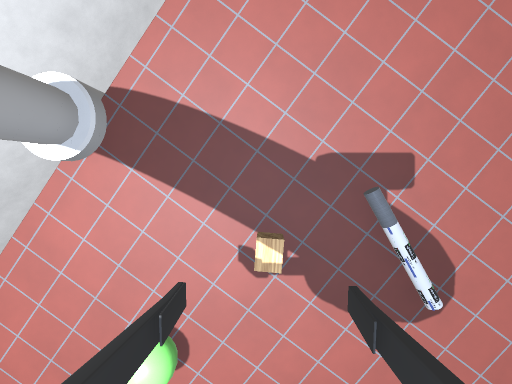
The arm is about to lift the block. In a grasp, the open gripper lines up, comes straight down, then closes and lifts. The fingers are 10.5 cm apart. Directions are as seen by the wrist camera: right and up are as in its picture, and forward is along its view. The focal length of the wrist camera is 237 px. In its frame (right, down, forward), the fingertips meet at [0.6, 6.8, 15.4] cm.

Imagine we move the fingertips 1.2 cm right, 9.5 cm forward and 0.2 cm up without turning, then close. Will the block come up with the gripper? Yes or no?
Yes

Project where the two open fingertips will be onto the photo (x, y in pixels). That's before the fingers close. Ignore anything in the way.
[223, 253] and [324, 255]

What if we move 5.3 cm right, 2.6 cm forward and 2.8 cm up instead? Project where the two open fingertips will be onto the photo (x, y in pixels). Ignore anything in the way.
[264, 243] and [404, 246]

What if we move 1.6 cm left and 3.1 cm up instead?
[162, 247] and [323, 250]

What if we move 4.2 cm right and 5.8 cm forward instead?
[252, 266] and [370, 268]

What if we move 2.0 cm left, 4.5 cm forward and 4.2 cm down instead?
[178, 321] and [303, 324]
